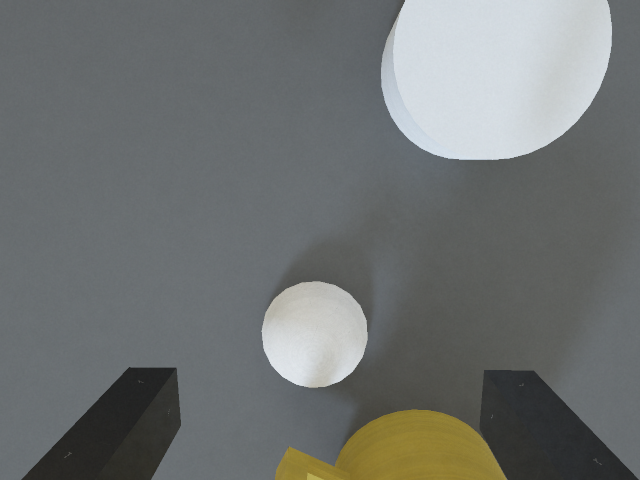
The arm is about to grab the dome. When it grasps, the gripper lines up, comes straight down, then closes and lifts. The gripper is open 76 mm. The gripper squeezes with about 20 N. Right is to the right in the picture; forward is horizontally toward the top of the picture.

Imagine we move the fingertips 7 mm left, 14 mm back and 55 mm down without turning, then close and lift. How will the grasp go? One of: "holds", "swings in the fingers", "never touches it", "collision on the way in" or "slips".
slips

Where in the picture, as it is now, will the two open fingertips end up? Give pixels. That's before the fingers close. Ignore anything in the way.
(214, 346) and (408, 348)

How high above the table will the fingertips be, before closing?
18 mm
